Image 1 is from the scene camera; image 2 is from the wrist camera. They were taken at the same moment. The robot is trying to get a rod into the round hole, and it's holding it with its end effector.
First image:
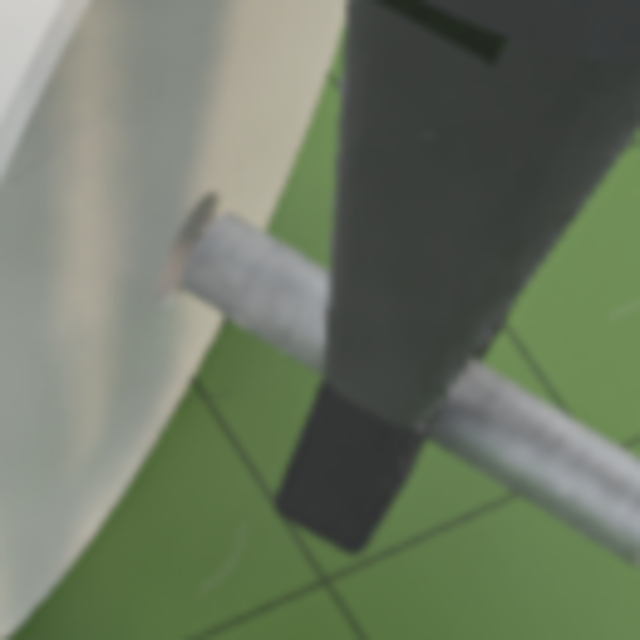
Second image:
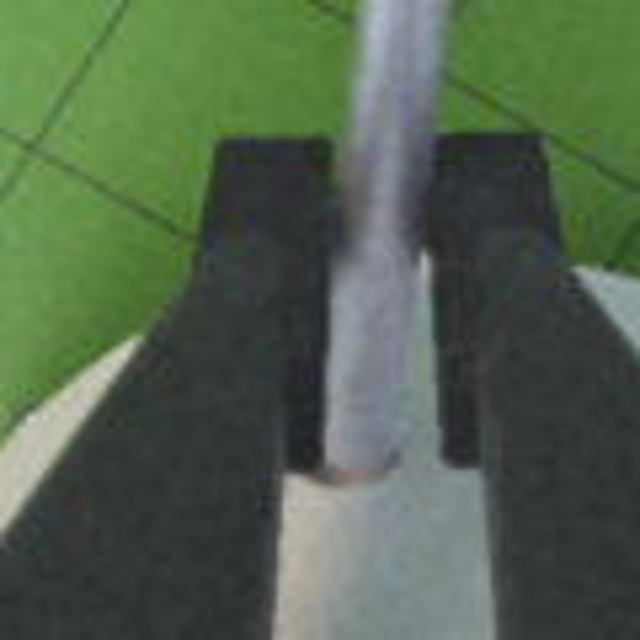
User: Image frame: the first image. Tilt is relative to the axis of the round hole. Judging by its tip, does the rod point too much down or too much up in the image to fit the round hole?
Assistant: up
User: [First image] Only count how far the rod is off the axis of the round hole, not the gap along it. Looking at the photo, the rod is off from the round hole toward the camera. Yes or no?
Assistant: Yes
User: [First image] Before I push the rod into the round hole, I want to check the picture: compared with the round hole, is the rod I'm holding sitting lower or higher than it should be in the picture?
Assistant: higher
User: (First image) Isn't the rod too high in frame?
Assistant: Yes
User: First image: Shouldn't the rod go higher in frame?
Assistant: No
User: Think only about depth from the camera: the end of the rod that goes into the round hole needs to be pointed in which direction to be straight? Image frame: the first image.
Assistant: Toward the camera
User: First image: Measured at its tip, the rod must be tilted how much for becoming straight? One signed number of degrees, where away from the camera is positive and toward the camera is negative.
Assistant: -4°
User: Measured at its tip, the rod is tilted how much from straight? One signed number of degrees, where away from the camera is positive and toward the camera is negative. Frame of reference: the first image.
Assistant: +4°
